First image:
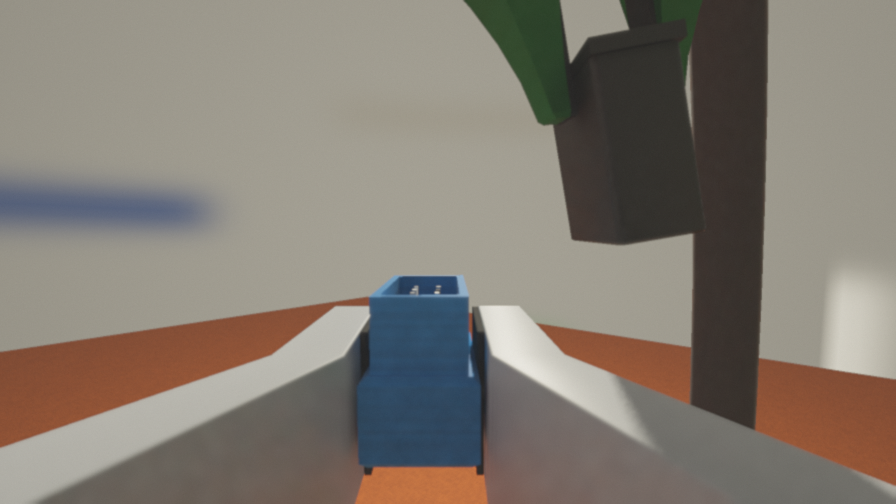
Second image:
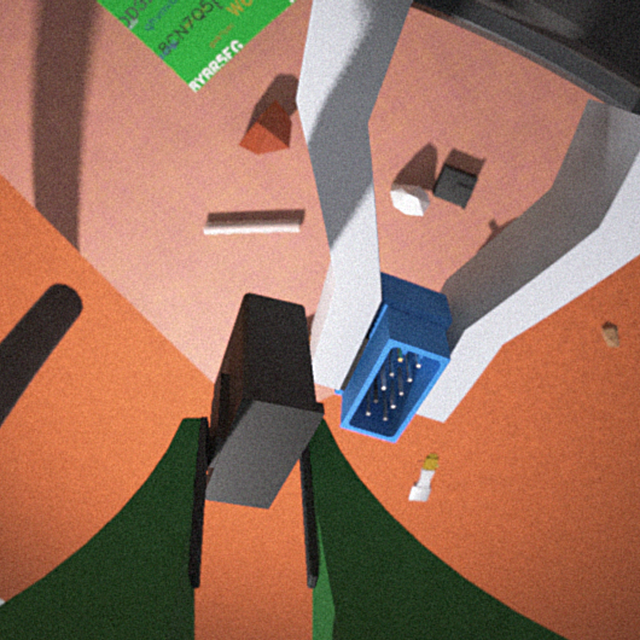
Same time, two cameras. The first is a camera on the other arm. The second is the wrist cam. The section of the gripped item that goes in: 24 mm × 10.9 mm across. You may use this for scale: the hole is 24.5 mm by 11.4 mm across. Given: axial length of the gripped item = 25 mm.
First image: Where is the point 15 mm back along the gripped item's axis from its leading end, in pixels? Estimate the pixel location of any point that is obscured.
[611, 137]
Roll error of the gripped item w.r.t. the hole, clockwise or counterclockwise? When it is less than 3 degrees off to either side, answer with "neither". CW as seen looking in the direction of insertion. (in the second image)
neither
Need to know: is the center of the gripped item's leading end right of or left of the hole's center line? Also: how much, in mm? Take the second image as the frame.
27 mm left
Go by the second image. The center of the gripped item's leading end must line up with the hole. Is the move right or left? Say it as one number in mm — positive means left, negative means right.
-27
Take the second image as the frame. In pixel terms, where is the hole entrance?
[392, 395]
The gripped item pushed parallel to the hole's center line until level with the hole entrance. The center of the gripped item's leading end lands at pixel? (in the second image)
[263, 323]
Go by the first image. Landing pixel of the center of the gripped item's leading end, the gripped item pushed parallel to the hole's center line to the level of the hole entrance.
[625, 289]
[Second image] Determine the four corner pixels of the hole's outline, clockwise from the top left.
[392, 345], [443, 362], [392, 438], [346, 425]
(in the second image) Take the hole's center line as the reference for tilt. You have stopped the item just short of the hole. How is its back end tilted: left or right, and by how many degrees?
Right, 9°
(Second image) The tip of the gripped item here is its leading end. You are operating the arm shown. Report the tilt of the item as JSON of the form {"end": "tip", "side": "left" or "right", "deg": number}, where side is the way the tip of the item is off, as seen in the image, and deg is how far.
{"end": "tip", "side": "left", "deg": 9}
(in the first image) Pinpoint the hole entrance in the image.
[424, 284]
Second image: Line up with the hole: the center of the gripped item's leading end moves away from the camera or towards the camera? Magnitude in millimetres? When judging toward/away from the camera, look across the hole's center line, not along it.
16 mm away
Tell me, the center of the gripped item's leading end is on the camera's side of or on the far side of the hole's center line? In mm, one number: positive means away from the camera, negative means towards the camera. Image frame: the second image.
-16
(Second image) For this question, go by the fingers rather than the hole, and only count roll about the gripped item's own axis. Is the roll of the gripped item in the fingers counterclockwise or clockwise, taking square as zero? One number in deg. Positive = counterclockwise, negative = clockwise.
-16
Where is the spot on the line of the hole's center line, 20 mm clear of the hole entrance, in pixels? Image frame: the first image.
[423, 164]
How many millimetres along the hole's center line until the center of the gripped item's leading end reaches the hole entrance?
8 mm
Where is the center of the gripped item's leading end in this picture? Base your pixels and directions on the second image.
[256, 349]
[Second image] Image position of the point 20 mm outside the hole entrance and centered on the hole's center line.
[395, 470]
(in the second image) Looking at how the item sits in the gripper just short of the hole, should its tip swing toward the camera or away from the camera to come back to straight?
Its tip should swing 3° away from the camera.
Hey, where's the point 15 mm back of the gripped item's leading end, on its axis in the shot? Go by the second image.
[256, 411]
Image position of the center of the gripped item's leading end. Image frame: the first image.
[626, 236]
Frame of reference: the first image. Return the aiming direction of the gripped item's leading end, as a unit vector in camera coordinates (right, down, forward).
[0.17, 0.98, 0.05]
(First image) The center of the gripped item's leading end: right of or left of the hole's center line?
Right
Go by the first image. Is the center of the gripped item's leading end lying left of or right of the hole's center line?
Right
